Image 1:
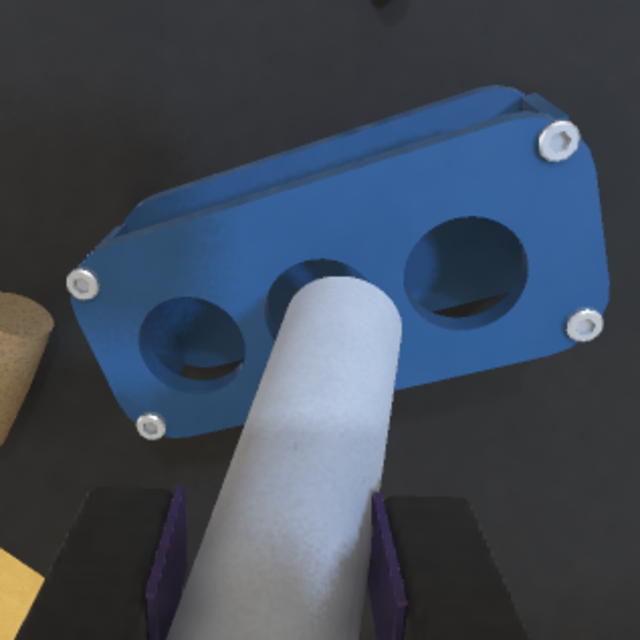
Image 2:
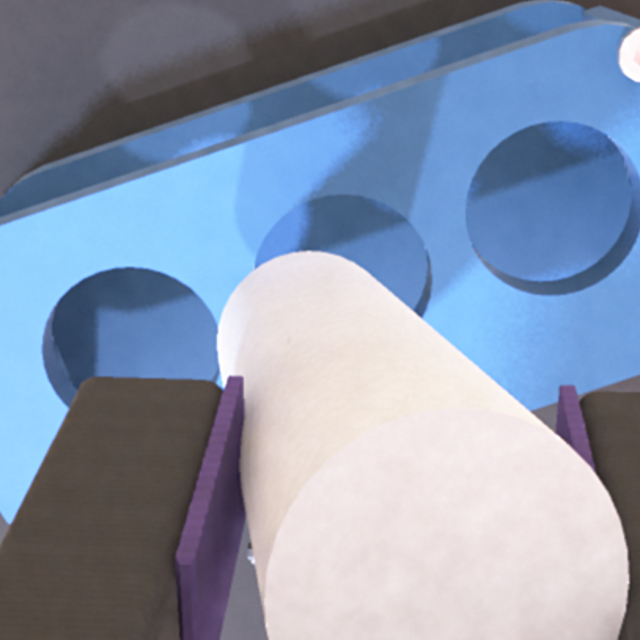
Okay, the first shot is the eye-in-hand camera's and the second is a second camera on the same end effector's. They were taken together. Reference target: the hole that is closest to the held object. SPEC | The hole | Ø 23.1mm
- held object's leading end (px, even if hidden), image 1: (343, 324)
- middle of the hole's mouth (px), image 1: (321, 313)
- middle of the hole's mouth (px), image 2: (342, 281)
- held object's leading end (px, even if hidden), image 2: (307, 339)
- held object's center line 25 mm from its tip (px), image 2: (334, 386)
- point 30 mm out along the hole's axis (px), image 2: (351, 369)
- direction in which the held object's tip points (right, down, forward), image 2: [-0.16, -0.09, 0.98]
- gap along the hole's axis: 11.8 mm
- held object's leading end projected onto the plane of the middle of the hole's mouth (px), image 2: (307, 306)
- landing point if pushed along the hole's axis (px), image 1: (344, 299)
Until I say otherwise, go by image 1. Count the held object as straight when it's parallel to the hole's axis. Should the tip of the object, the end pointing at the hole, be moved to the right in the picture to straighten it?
No
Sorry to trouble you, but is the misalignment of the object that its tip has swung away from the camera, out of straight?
No
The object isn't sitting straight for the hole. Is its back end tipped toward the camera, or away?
Away
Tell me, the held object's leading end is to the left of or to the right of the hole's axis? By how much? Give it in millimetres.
right, 4.5 mm
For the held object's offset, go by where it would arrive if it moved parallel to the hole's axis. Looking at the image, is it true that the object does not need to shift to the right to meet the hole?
Yes
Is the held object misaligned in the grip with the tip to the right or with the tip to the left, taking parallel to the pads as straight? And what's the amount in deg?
right, 10.9°
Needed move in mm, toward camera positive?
-3.6 mm
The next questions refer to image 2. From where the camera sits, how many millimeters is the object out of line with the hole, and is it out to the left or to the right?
4.8 mm, to the left
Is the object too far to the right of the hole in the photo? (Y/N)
N
